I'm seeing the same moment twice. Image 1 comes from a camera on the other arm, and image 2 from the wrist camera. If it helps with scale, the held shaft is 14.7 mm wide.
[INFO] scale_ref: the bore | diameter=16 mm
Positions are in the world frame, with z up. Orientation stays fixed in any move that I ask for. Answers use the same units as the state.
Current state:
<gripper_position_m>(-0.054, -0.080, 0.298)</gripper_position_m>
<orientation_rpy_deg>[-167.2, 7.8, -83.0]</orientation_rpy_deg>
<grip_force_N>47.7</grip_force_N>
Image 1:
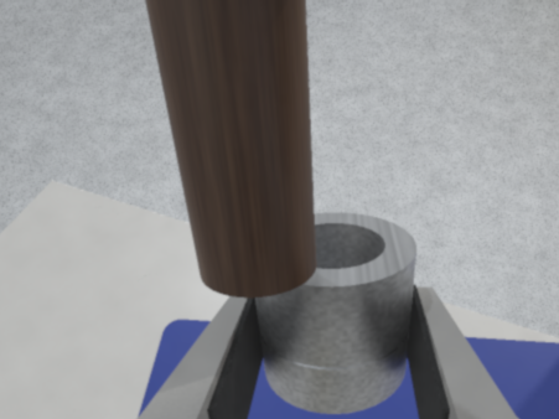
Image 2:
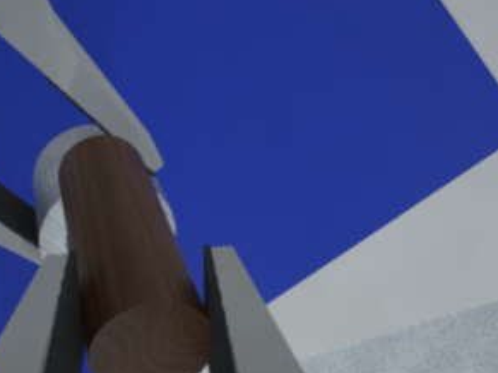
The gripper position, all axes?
(-0.054, -0.080, 0.298)
